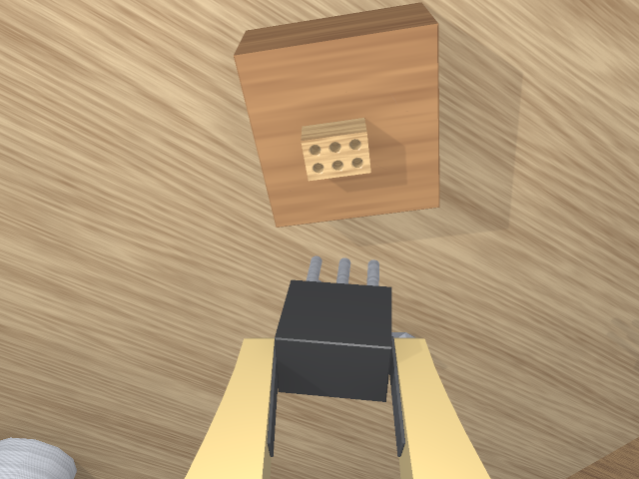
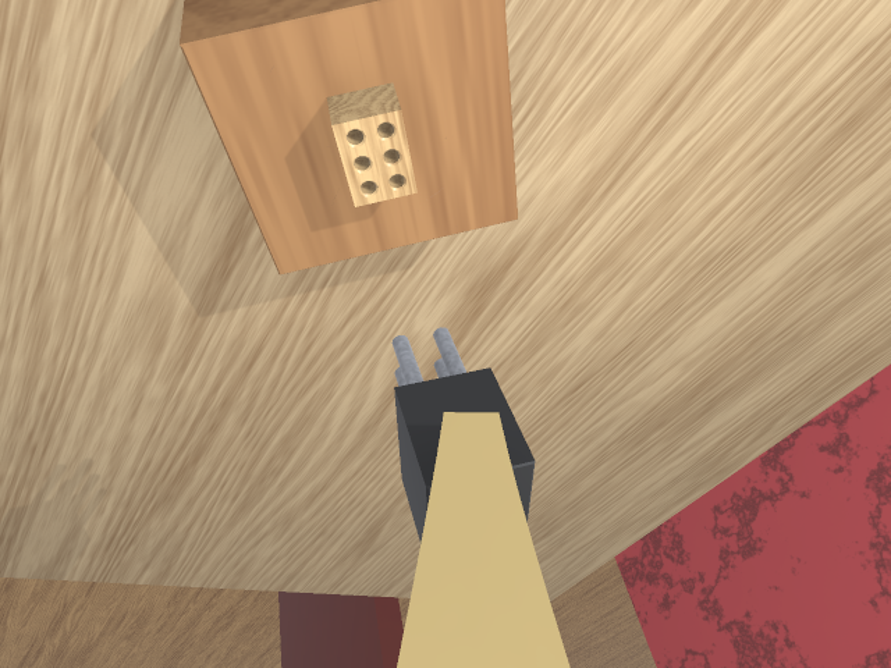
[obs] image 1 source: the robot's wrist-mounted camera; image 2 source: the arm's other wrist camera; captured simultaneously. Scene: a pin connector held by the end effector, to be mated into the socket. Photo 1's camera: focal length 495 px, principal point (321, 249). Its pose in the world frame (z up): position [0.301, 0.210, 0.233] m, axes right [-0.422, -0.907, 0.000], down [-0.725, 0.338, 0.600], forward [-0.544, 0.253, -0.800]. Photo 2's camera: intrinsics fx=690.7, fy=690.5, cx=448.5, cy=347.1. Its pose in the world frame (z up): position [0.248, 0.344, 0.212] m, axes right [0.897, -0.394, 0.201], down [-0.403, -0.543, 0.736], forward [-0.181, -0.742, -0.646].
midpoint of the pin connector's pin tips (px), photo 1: (344, 274)
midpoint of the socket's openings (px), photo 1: (336, 157)
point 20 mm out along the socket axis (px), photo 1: (338, 181)
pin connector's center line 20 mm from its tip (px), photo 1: (338, 320)
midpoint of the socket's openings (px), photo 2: (377, 161)
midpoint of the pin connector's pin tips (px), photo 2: (422, 367)
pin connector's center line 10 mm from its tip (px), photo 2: (435, 403)
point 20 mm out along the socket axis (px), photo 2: (387, 206)
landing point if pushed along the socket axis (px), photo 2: (374, 163)
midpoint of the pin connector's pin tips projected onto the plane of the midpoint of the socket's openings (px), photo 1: (338, 158)
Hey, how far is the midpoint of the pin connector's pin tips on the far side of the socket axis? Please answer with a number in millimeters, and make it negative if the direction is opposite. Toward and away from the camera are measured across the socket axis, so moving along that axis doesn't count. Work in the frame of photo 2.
+0.4
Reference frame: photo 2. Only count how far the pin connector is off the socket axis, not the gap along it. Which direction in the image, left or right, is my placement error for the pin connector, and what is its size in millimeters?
Left, 0.8 mm
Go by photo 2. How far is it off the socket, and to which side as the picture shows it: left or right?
0.8 mm to the left
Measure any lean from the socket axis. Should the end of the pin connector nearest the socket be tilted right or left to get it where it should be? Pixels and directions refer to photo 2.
right
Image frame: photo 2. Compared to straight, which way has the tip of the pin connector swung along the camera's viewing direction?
Away from the camera
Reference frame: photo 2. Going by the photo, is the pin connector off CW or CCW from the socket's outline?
It's off 8° CW.
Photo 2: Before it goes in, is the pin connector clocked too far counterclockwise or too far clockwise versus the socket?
clockwise
